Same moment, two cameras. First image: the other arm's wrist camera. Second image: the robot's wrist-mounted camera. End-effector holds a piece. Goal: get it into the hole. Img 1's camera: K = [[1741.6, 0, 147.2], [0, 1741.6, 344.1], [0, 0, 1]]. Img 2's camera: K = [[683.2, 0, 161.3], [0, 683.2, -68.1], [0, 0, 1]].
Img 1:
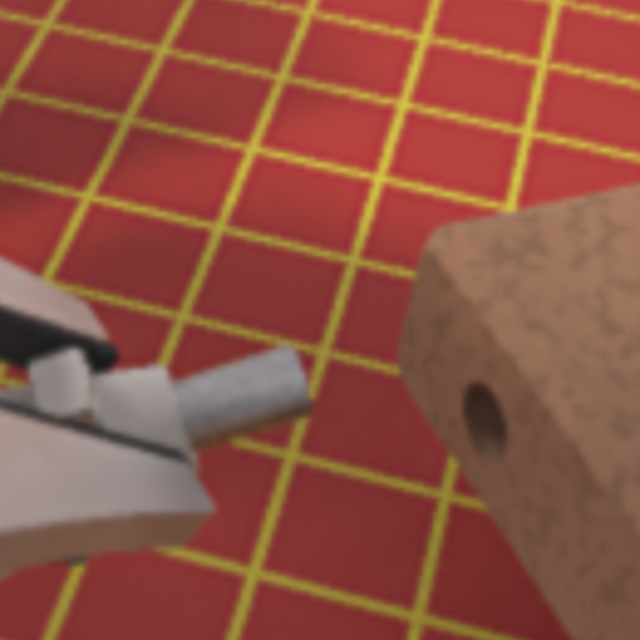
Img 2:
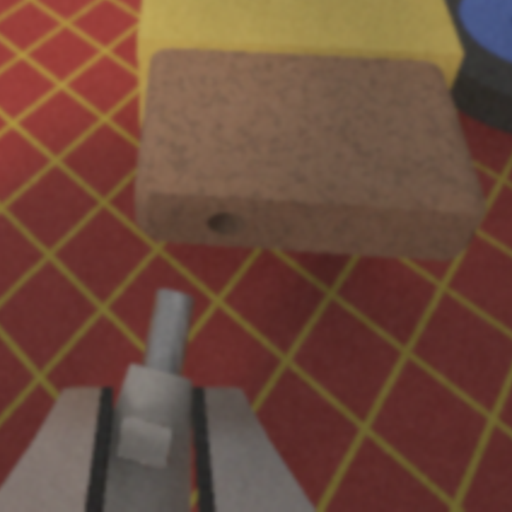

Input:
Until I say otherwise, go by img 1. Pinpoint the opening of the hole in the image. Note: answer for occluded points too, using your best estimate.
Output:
[484, 422]

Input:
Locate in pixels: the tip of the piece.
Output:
[303, 378]

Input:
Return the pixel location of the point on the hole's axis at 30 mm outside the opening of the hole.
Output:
[135, 510]

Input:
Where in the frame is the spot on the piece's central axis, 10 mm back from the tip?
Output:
[185, 417]

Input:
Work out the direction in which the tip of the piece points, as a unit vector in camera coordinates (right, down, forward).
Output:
[0.95, -0.31, -0.03]

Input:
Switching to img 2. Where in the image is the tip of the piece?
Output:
[176, 294]

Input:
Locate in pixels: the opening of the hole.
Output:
[227, 224]

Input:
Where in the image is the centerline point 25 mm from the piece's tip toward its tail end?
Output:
[137, 501]

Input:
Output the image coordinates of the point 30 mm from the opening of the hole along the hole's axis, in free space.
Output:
[227, 437]

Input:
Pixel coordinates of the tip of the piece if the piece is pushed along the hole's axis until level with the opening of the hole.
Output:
[180, 217]

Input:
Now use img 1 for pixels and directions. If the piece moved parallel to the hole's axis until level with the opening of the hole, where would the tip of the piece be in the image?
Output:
[441, 346]

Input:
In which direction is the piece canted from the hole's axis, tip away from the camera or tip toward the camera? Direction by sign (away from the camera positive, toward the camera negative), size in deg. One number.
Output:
-20

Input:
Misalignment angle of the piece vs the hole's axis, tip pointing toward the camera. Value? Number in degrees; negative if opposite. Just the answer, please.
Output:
+20

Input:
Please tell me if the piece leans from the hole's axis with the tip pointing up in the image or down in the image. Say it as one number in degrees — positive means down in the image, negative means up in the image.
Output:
-5

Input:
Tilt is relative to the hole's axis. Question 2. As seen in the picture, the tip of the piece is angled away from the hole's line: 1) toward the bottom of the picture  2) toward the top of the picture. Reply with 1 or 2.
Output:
2

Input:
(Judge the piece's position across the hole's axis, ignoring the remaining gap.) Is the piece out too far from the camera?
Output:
Yes

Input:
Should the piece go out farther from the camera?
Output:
No

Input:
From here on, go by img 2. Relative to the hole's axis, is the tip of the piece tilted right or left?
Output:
right

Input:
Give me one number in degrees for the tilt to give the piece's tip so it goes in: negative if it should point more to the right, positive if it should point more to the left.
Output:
+9°

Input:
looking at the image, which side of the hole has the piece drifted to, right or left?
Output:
left

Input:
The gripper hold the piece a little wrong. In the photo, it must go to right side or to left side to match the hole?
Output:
Right side
